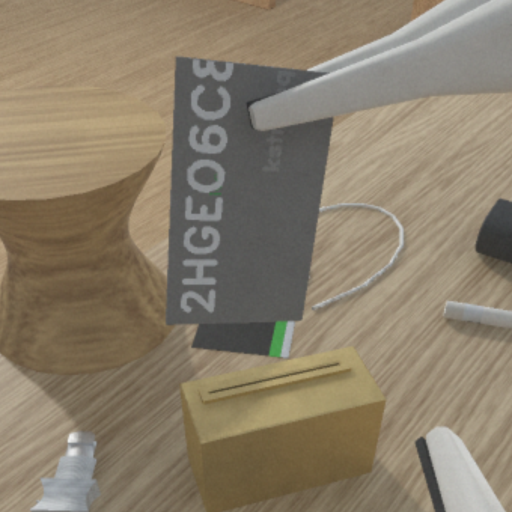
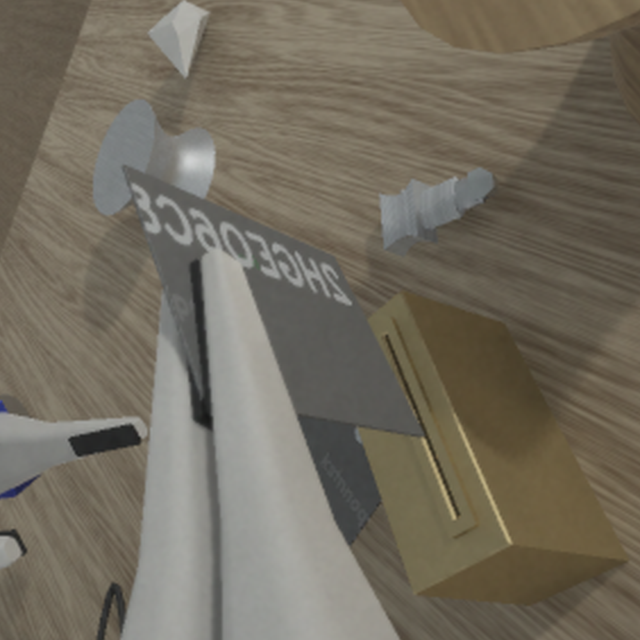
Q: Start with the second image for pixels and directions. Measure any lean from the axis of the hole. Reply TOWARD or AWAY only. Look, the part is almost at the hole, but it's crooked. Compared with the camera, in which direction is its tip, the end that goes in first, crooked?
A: AWAY

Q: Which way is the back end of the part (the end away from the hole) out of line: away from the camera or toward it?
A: Toward it

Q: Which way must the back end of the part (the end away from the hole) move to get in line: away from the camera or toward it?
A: Away from the camera

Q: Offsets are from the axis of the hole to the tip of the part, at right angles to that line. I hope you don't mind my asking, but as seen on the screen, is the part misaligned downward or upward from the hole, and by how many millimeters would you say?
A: Upward, 17.2 mm

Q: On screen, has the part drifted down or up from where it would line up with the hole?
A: Up

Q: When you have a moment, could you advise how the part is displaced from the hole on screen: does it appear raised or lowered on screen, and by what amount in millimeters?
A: Raised, 17.2 mm
